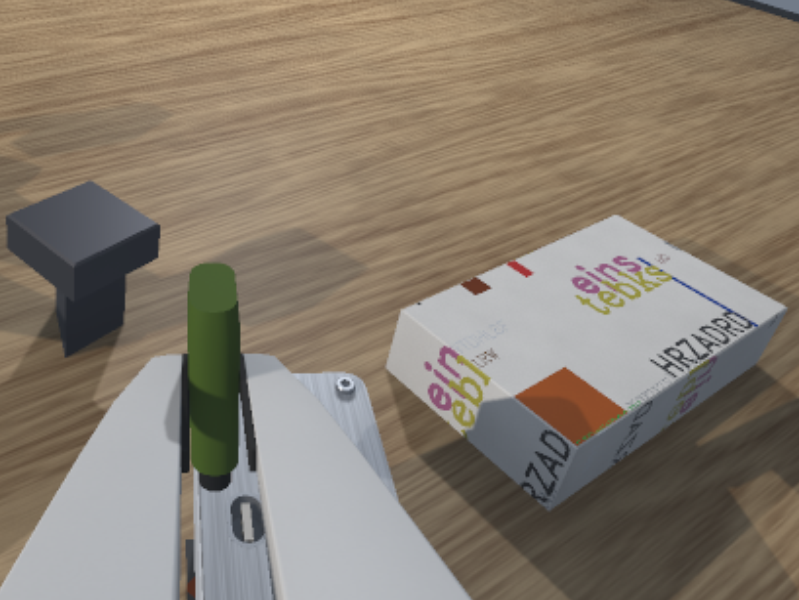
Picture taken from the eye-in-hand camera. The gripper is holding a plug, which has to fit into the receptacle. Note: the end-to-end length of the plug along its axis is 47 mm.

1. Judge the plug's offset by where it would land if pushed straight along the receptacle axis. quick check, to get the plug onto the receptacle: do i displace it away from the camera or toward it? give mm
away from the camera, 2.9 mm
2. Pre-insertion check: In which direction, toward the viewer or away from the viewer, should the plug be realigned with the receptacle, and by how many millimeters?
Away from the viewer, 2.9 mm
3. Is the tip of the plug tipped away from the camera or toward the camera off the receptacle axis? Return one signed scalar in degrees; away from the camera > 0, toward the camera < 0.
-2
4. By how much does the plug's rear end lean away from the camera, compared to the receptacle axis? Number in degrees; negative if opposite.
+2
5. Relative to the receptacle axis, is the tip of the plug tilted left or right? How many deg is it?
Right, 1°
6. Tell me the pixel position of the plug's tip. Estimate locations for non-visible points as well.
(214, 469)
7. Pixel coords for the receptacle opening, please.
(247, 518)
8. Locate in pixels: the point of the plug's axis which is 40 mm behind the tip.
(213, 316)
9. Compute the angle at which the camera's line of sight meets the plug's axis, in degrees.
41°
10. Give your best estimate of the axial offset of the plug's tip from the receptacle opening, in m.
0.0189 m
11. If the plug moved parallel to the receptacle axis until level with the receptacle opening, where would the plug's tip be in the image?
(213, 528)
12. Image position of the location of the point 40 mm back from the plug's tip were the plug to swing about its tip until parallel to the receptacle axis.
(216, 321)
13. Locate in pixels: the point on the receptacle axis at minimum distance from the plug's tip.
(250, 460)
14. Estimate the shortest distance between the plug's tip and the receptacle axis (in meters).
0.0079 m
